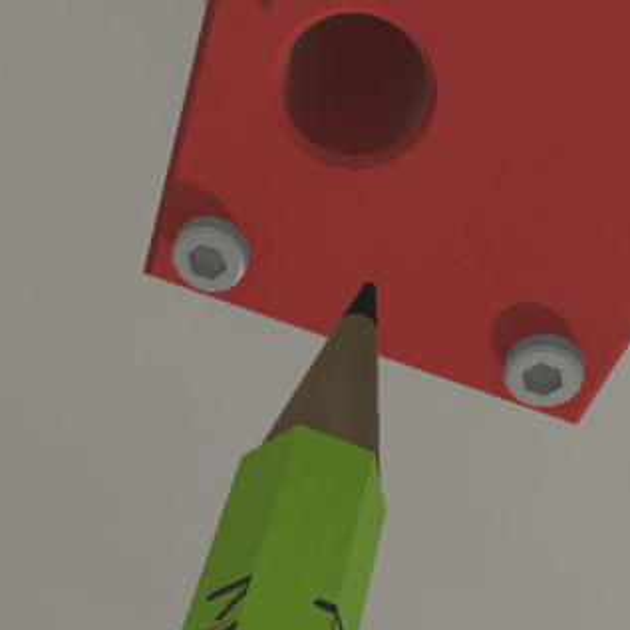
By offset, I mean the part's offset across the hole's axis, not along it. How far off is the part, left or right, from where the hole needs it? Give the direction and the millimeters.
5.8 mm right
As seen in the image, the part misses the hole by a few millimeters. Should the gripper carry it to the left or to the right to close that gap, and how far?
To the left, 5.8 mm
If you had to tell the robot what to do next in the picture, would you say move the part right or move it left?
I'd say move it left.
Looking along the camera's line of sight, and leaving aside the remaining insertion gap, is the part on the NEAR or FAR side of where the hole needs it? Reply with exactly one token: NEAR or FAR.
FAR
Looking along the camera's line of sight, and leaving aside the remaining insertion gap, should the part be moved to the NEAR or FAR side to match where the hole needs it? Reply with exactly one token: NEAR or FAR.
NEAR
